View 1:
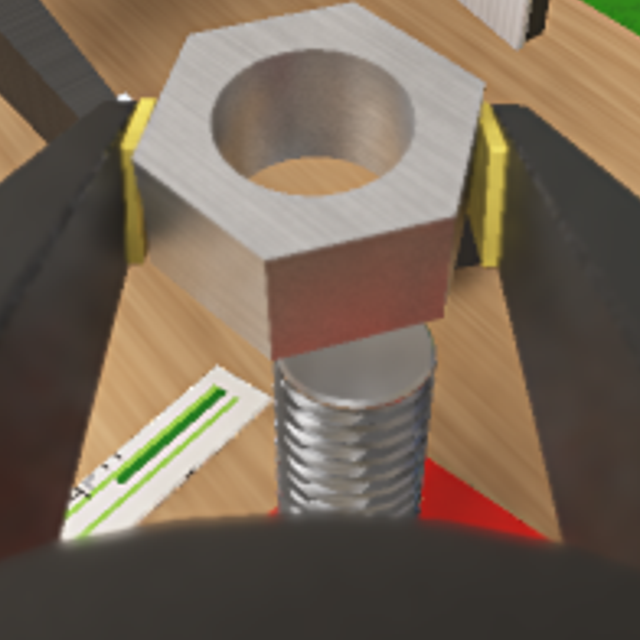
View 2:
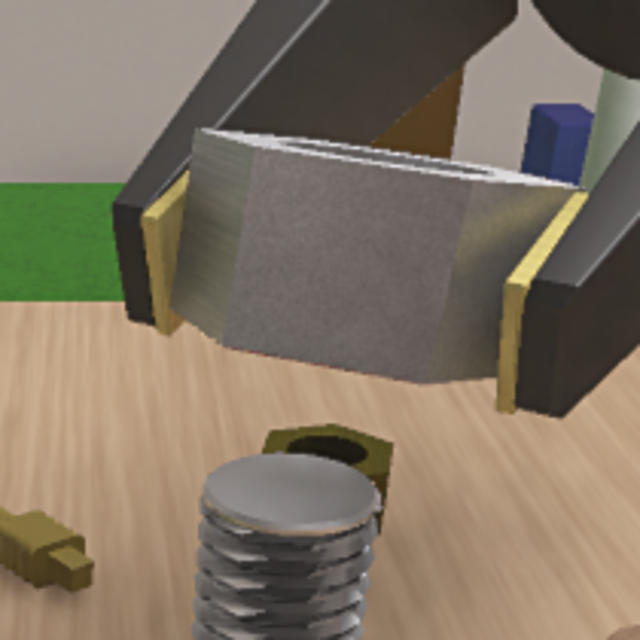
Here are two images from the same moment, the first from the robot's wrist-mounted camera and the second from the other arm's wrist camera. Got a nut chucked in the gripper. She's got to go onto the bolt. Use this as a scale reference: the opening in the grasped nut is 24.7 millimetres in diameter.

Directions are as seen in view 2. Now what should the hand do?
Swing the nut's upper end 5 deg left and 10 deg towards the camera, pivoting on its leading end. Move the nut 0.48 cm left and 0.38 cm away from the camera. Then guide it straight on.
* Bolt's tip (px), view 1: [355, 344]
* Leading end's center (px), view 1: [314, 225]
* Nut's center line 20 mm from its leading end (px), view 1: [313, 120]
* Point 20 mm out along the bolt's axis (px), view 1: [359, 237]
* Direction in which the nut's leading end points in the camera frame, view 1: [-0.02, 0.63, 0.78]
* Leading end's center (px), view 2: [345, 341]
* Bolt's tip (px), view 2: [291, 486]
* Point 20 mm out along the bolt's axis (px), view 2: [306, 335]
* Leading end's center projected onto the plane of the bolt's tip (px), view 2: [326, 501]
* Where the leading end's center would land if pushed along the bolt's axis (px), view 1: [313, 337]
